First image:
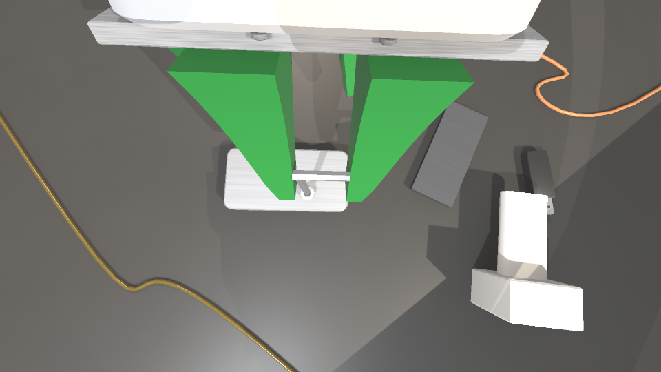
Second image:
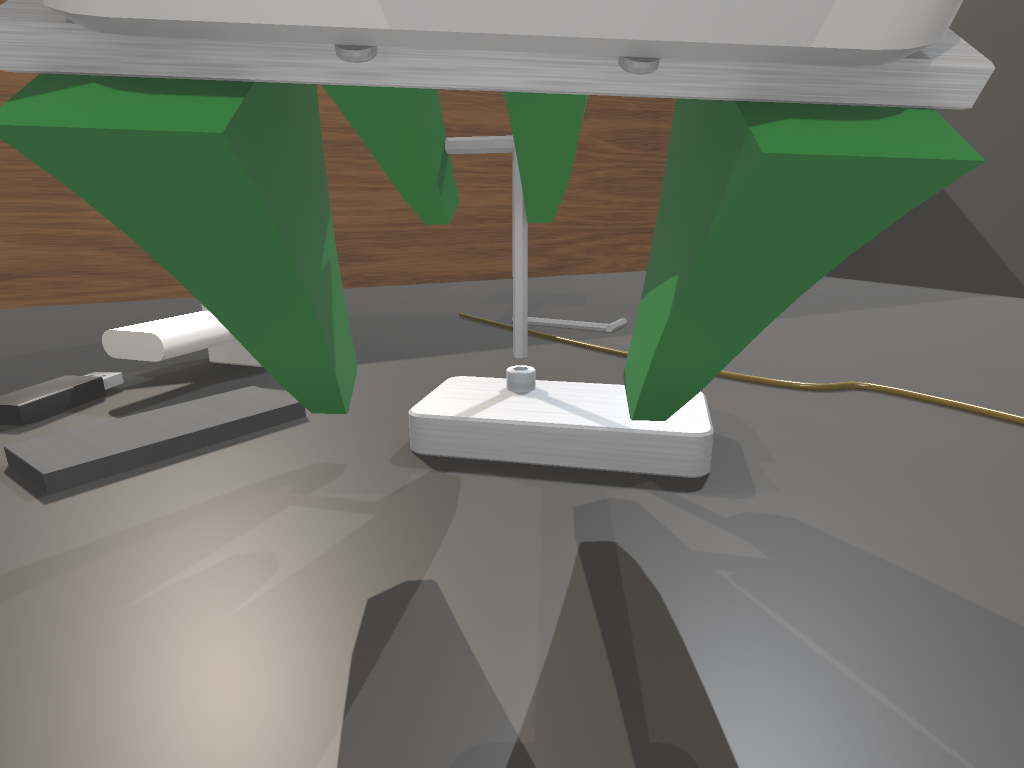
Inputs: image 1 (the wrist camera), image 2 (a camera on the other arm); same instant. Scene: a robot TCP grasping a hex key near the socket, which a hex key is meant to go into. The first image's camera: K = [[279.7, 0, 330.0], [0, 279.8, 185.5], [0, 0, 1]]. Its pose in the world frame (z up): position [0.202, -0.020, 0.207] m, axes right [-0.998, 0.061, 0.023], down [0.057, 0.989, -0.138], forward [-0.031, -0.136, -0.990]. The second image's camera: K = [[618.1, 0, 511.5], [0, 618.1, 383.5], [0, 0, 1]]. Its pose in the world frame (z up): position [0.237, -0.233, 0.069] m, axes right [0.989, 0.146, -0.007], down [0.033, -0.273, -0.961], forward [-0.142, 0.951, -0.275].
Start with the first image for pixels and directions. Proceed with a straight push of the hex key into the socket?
Yes. It's lined up and straight, so push it straight in.
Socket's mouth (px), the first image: (307, 193)
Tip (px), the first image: (307, 192)
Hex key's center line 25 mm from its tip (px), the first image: (304, 187)
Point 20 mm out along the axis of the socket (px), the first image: (305, 189)
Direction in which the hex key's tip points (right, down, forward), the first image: [-0.02, 0.14, 0.99]
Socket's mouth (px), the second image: (520, 368)
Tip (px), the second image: (520, 357)
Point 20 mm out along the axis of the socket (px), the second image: (520, 306)
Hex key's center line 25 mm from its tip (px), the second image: (520, 278)
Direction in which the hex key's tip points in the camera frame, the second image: [0.00, 0.96, 0.28]
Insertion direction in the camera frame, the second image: [0.01, 0.96, 0.28]
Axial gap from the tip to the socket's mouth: 4 mm
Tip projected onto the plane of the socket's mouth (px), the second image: (520, 368)
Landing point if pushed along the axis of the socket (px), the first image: (307, 193)
